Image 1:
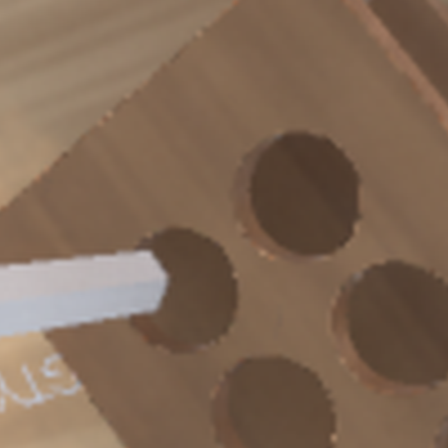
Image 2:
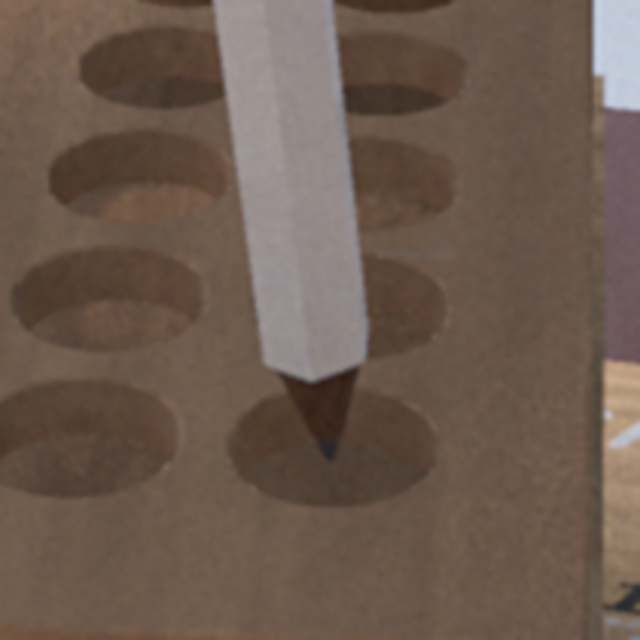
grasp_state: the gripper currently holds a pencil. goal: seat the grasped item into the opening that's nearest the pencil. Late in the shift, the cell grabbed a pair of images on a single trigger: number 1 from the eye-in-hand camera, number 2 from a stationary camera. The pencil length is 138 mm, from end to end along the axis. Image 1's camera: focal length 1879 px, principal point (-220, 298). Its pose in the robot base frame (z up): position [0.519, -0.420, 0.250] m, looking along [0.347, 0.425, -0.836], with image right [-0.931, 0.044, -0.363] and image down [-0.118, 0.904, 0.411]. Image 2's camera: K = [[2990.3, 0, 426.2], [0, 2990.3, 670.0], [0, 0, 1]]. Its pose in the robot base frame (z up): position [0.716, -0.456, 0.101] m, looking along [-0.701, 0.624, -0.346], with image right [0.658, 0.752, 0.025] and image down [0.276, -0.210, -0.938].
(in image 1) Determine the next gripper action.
Swing the pencil's rear end 4 deg down in the image and 4 deg farther from the camera, pivoting on its leading end. Then push it straight in.
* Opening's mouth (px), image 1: (178, 291)
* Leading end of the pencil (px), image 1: (168, 277)
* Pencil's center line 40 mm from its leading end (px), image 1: (23, 297)
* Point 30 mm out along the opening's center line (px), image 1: (67, 332)
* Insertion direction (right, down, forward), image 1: [0.57, -0.15, 0.80]
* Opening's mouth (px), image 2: (334, 444)
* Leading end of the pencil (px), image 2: (330, 457)
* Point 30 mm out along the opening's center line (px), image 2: (329, 76)
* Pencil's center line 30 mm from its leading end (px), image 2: (285, 100)
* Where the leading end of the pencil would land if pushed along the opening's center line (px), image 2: (330, 459)
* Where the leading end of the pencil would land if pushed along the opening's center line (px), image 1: (169, 277)

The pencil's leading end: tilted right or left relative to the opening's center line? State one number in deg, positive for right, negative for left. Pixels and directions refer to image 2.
5

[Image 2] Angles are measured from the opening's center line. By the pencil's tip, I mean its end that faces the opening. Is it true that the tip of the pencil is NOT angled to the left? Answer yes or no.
yes
